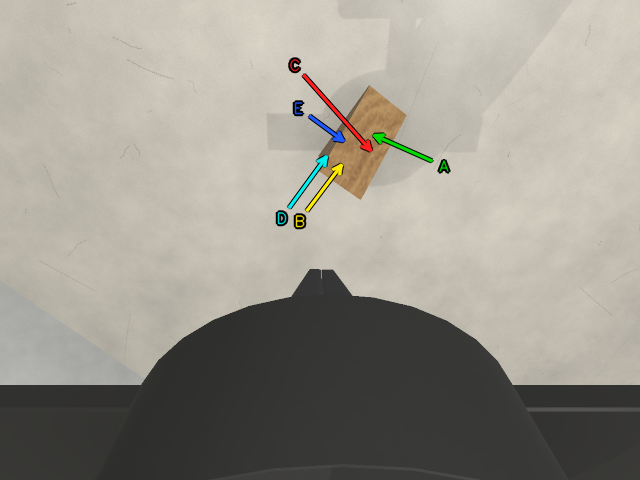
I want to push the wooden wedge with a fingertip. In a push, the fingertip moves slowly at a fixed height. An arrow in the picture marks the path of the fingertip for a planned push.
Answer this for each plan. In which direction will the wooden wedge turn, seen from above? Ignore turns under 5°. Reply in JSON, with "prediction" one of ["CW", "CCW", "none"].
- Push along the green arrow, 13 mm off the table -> {"prediction": "CCW"}
